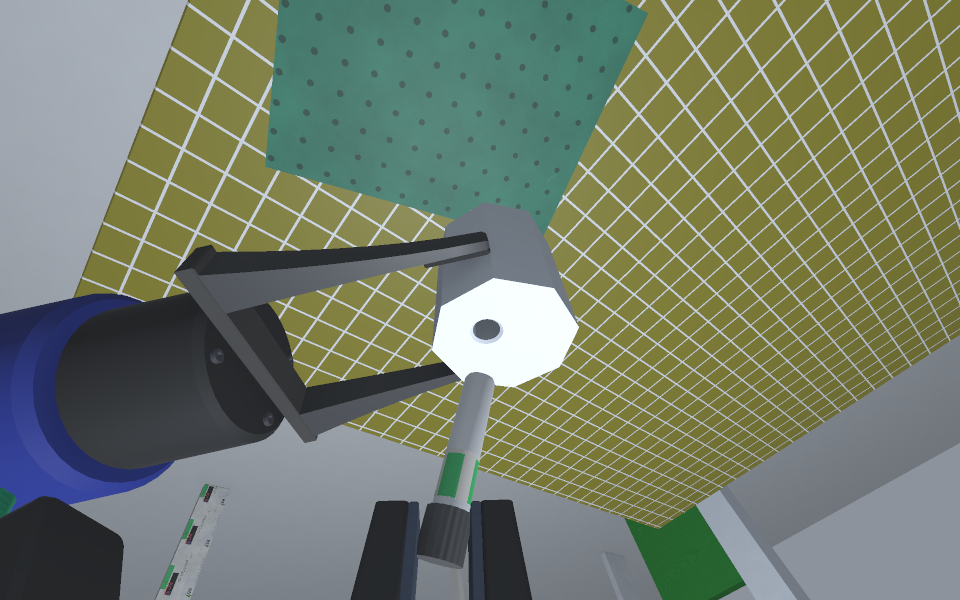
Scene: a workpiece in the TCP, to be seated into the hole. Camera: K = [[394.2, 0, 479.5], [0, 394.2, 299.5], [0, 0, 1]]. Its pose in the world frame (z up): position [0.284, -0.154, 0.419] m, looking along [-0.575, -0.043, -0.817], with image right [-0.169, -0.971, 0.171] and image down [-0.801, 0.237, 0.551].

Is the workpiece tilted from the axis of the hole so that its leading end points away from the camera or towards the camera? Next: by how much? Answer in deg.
towards, 12°
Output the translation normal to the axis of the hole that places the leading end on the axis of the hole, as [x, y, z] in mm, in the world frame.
[-4.4, -2.4, 0.2]
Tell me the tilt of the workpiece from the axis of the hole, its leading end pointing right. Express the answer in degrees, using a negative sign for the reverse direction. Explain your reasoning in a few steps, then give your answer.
Leading end at [480, 379]
30 mm back along its center line: [454, 491]
If it were straight, that would be at [486, 482]
The difference has a component of 33.6 px left
At about 4.38 px/mm, that's 33.6 / 4.38 = 7.7 mm
Its rear end leans asin(7.7 / 30) = 15° that way, so its leading end points right
Answer: 15
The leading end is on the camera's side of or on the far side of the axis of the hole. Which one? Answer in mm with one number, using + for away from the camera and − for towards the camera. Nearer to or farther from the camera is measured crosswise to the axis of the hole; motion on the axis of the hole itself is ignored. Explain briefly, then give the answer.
Leading end at [480, 379], hole at [486, 331]
Gap along the axis ≈ 24.6 mm
Pushed straight in, it lands at [477, 323]
Its miss has a component of 9.2 px towards the camera
Scale that way ≈ 2.25 px/mm
Offset = 9.2 / 2.25 = 4.1 mm
Answer: -4.1
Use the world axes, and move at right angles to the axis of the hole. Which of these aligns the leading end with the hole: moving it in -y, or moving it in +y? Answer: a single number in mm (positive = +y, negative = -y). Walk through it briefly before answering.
Move right ≈ 2.9 mm, along [-0.11, -0.98, 0.13]
Move away from the camera ≈ 4.1 mm, along [-0.99, 0.11, -0.04]
y: 2.9 × -0.98 + 4.1 × 0.11 = -2.4 mm
Answer: -2.4
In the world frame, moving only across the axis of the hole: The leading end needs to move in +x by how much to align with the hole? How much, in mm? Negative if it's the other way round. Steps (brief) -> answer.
Move right ≈ 2.9 mm, along [-0.11, -0.98, 0.13]
Move away from the camera ≈ 4.1 mm, along [-0.99, 0.11, -0.04]
x: 2.9 × -0.11 + 4.1 × -0.99 = -4.4 mm
Answer: -4.4
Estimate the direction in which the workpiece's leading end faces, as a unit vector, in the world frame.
[0.19, -0.40, -0.89]
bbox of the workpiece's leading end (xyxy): [467, 372, 493, 386]
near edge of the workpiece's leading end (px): [479, 372]
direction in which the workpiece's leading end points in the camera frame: [0.20, -0.74, 0.64]
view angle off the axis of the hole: 42°
